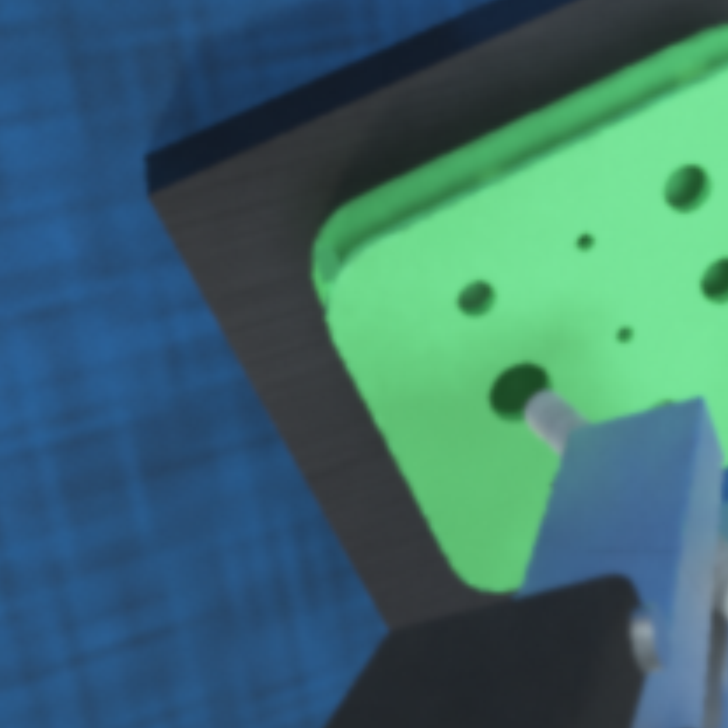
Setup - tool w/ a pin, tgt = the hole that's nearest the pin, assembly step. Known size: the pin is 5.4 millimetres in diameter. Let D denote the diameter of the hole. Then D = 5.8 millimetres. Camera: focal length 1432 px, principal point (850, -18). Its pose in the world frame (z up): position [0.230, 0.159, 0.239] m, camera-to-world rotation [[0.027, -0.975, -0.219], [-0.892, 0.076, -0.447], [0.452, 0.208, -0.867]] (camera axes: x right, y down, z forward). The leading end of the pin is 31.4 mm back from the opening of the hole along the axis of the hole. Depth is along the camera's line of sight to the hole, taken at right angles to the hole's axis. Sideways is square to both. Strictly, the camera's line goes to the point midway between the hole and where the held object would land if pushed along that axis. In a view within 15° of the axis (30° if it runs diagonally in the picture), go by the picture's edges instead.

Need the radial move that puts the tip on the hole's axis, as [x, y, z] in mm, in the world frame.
[2.4, 1.6, 0.0]
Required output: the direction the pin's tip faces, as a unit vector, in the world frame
[-0.12, 0.10, -0.99]
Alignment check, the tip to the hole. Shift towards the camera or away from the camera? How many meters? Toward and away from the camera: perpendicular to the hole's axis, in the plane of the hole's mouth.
0.0029 m towards
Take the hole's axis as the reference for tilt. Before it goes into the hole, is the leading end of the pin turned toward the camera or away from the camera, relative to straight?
away
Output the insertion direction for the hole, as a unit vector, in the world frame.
[0.00, 0.00, -1.00]
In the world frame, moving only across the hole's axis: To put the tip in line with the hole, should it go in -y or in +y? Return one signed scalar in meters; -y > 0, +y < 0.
-0.0016
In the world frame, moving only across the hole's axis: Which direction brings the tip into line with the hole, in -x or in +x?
+x
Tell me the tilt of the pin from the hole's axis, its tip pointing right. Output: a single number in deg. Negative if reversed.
-8
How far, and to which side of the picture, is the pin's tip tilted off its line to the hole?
8° to the left
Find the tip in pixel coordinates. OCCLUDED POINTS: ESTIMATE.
(543, 409)
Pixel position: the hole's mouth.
(476, 298)
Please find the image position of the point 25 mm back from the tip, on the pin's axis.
(621, 481)
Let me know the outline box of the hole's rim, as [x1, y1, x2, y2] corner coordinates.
[457, 280, 496, 317]
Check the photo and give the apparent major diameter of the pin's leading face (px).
44
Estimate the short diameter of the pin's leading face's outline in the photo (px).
36
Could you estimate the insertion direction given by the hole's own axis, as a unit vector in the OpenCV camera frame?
[-0.45, -0.21, 0.87]
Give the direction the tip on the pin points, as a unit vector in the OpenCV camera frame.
[-0.54, -0.08, 0.84]
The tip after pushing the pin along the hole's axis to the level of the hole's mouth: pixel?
(487, 312)
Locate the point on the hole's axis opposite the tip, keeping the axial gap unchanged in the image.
(531, 395)
